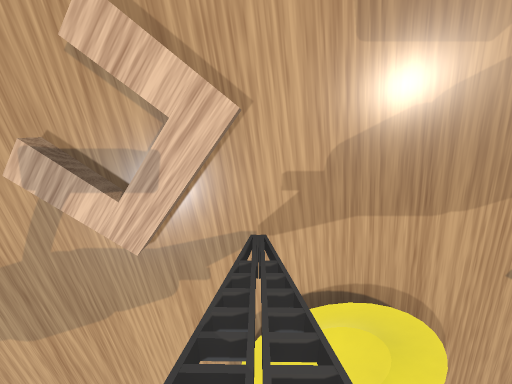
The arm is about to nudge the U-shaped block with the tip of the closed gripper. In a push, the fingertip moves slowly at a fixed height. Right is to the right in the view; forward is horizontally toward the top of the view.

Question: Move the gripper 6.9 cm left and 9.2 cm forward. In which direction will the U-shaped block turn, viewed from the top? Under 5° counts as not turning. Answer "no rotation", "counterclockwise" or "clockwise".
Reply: counterclockwise

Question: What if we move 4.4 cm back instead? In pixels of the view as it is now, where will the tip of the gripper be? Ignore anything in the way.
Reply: (258, 292)
